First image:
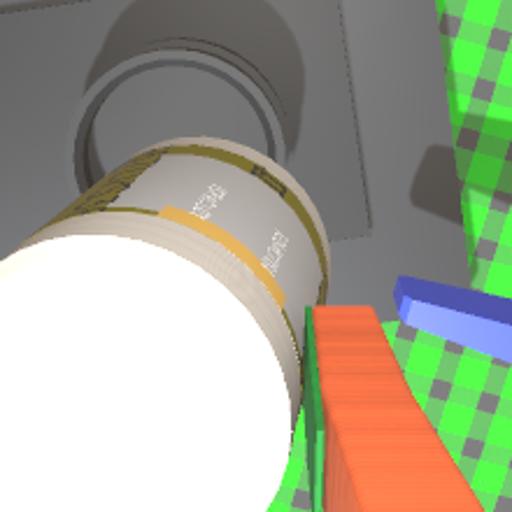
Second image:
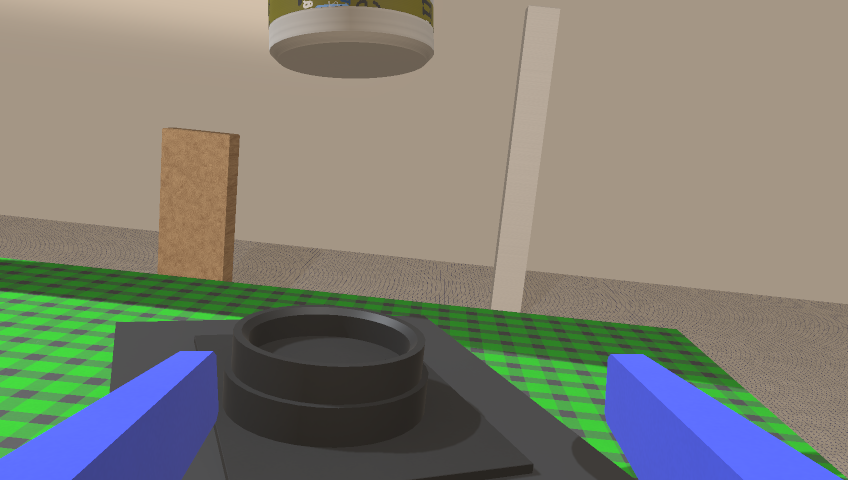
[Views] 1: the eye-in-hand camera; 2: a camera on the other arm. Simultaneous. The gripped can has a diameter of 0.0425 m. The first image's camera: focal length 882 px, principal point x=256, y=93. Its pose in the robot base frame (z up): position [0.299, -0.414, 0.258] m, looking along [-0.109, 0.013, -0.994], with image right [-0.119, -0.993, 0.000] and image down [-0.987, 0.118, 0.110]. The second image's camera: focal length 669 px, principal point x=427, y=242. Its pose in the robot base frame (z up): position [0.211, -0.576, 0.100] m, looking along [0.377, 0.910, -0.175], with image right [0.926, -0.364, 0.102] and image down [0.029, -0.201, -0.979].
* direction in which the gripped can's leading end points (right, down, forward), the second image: [0.02, 1.00, 0.03]
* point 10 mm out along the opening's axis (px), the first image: x=171, y=167

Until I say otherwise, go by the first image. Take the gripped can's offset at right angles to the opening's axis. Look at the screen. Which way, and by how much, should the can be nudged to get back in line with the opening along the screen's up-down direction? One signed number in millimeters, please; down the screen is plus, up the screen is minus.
-1.8 mm

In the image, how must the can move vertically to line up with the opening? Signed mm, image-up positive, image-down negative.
+1.8 mm
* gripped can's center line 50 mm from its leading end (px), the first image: x=105, y=415

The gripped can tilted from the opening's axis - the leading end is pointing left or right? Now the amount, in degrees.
right, 10°

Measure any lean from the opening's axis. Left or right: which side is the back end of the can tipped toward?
Left

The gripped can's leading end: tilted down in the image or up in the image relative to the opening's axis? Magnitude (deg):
up, 4°

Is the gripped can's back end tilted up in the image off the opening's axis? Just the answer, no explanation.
no
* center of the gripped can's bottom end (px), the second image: x=352, y=62
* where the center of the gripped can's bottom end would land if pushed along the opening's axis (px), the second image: x=330, y=345
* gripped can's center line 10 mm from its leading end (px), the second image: x=352, y=23
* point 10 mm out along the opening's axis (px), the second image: x=334, y=299
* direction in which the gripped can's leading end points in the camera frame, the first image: [0.18, -0.18, 0.97]
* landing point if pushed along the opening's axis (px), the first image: x=223, y=167
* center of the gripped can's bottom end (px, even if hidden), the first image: x=206, y=256
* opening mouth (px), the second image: x=331, y=331
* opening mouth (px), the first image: x=174, y=160
